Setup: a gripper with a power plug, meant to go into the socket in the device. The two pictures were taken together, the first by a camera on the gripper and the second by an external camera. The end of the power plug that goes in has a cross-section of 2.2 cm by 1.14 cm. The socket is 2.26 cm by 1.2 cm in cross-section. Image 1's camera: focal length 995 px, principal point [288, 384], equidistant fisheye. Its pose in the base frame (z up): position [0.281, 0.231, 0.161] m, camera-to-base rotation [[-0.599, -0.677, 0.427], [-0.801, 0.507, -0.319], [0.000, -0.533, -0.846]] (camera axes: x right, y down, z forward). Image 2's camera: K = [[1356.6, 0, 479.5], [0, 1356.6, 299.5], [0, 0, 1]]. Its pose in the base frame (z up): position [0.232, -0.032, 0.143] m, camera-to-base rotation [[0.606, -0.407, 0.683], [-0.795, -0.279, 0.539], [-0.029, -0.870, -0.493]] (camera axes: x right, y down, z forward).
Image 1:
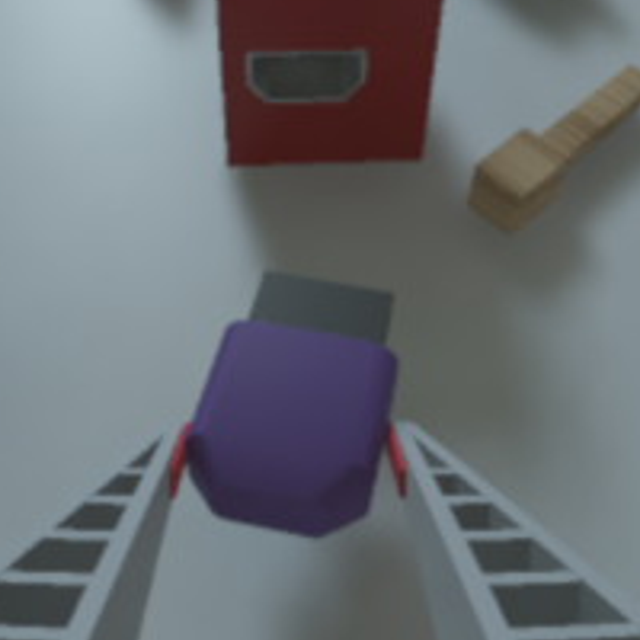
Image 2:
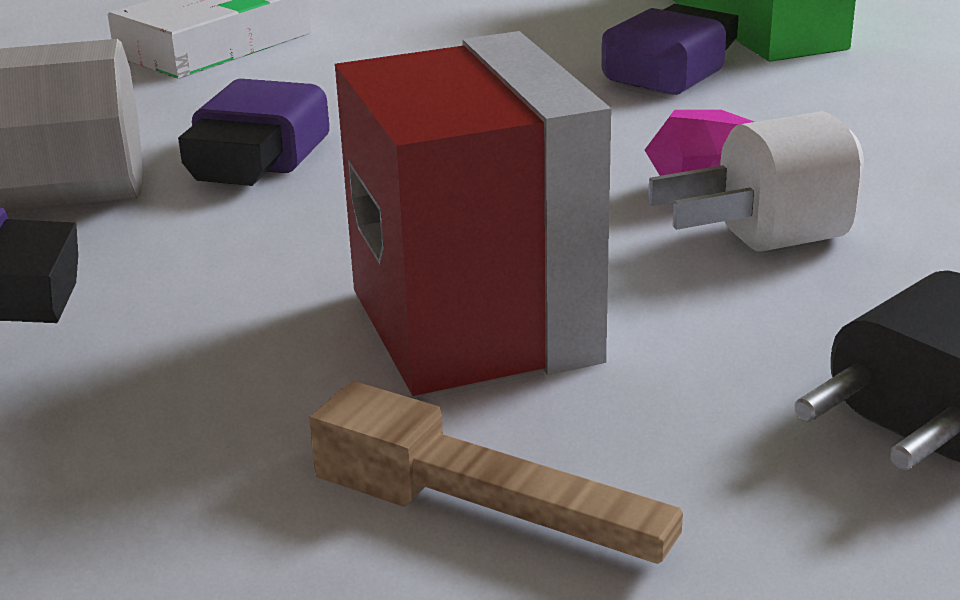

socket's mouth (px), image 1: [306, 77]
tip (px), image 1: [327, 303]
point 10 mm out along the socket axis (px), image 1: [309, 108]
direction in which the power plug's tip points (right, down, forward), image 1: [0.23, -0.76, 0.61]
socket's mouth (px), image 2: [366, 215]
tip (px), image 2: [65, 276]
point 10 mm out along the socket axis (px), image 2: [316, 223]
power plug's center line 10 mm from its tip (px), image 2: [10, 273]
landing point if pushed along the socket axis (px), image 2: [366, 223]
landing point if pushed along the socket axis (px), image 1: [305, 83]
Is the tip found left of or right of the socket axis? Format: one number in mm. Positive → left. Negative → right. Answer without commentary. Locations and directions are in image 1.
+0.3
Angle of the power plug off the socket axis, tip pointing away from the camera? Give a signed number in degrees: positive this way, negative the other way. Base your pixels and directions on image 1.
+8
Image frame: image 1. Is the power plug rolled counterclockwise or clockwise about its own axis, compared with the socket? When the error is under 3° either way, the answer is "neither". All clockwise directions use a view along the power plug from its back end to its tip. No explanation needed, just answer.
neither
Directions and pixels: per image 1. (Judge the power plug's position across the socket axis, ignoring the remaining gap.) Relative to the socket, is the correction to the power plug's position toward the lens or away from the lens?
Toward the lens
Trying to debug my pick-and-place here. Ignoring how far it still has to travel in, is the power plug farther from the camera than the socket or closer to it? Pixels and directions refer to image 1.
Farther
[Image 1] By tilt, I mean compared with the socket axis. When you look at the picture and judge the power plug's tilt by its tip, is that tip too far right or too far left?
The tip is too far right.
